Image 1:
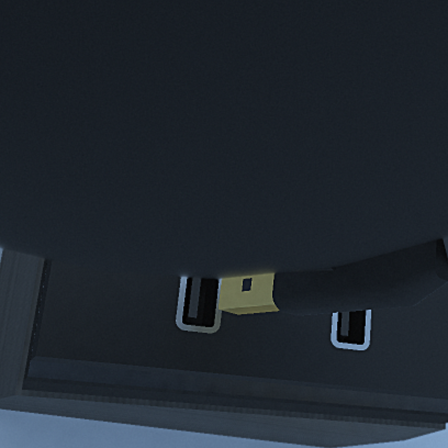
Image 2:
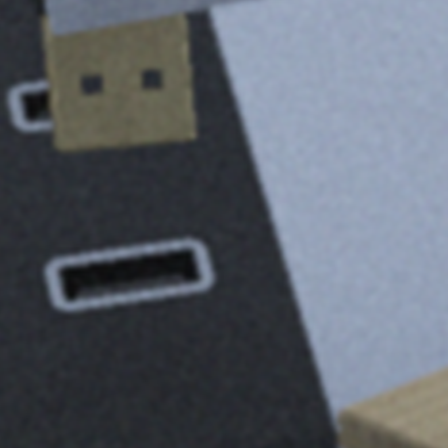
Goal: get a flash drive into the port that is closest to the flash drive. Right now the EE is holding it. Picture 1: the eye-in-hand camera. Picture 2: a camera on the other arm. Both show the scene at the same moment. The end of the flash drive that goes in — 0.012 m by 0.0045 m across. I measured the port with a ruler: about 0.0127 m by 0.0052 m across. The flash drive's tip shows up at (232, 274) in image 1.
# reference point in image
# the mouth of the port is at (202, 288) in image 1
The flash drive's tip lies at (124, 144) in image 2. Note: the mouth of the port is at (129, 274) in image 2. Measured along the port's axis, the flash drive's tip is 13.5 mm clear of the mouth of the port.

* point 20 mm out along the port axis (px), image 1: (227, 256)
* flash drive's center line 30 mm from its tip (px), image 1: (389, 255)
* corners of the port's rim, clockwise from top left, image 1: (190, 250), (221, 254), (213, 328), (181, 324)
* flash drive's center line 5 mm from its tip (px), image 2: (119, 88)
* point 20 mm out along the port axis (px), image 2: (114, 102)
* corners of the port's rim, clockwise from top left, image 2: (55, 266), (193, 246), (203, 283), (64, 303)
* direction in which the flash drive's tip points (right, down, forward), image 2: [0.06, 0.98, 0.19]
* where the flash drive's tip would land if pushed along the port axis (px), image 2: (134, 258)
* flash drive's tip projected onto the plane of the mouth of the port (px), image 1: (214, 294)
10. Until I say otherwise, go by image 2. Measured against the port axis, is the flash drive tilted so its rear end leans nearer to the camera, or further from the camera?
further
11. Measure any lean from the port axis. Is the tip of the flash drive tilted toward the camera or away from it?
toward
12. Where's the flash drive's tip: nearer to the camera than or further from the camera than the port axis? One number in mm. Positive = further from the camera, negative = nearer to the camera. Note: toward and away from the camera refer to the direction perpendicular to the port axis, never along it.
2.2
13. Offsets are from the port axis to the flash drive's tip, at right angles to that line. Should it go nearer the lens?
Yes
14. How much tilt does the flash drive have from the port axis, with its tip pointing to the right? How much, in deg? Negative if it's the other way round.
0.1
